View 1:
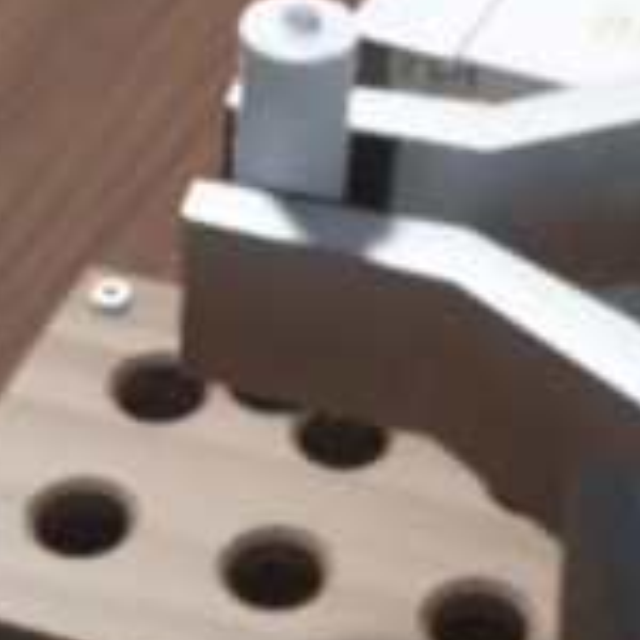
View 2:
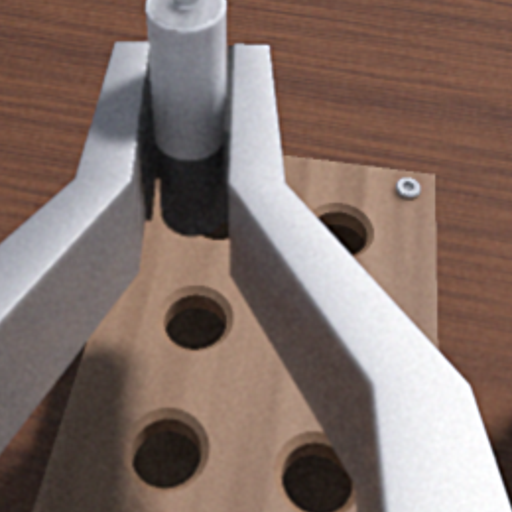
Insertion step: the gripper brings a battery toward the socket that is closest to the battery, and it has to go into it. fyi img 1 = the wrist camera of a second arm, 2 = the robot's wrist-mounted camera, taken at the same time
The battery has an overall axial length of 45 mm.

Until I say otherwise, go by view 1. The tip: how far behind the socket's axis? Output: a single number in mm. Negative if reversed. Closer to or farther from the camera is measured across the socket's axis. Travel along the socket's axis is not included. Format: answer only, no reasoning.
-0.1

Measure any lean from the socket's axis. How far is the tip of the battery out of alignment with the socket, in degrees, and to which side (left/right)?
3 degrees, left

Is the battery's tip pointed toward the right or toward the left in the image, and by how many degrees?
Toward the left, 3°

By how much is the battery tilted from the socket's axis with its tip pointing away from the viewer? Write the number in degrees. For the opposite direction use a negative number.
+1

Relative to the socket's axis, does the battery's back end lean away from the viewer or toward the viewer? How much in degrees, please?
1 deg toward
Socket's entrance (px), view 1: [275, 568]
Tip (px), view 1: [273, 383]
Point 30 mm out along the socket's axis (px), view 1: [273, 368]
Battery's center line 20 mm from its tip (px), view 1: [285, 233]
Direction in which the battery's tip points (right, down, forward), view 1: [-0.05, 0.71, 0.70]
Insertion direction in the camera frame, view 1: [0.01, 0.73, 0.68]
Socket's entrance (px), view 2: [195, 317]
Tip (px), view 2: [193, 210]
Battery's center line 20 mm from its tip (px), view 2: [190, 126]
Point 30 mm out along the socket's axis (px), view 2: [194, 202]
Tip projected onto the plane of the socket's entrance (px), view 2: [194, 317]
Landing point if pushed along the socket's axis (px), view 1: [275, 569]
